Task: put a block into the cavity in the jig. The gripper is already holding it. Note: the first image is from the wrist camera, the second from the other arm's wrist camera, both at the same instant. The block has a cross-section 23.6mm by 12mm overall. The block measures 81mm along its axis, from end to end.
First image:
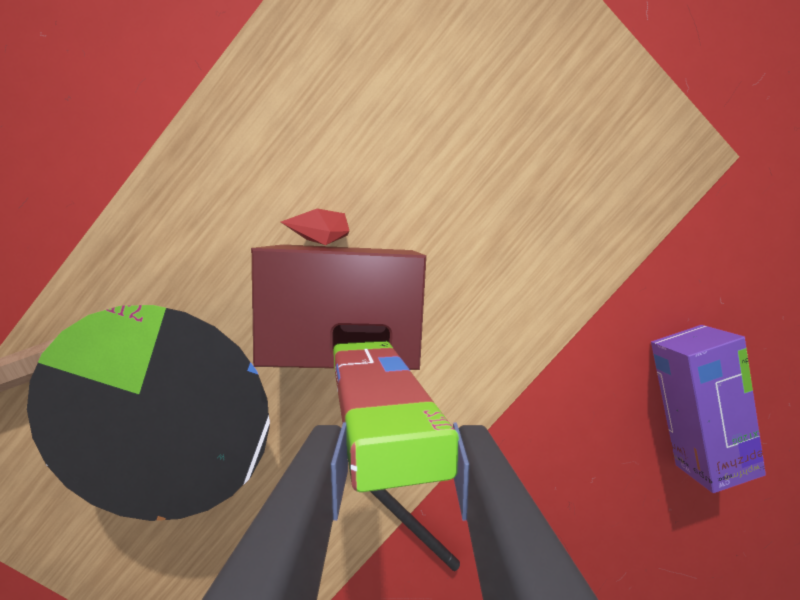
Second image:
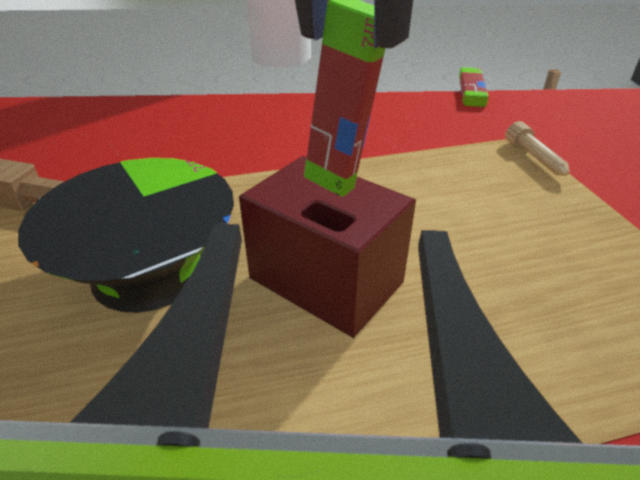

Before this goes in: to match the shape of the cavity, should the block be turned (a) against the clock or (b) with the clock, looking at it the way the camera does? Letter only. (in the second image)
b
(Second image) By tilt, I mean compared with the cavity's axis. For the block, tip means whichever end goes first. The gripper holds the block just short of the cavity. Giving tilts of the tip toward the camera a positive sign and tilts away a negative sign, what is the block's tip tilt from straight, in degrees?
-3°
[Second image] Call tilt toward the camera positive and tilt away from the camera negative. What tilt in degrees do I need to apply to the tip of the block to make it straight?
+3°
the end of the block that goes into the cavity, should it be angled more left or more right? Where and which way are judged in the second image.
right
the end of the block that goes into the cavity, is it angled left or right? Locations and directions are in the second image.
left
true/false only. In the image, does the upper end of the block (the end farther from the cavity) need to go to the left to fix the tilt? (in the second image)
true
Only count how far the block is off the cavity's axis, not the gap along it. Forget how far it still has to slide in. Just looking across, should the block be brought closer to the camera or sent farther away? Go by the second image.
farther away
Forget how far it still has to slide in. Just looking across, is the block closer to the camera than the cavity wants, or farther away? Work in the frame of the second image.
closer
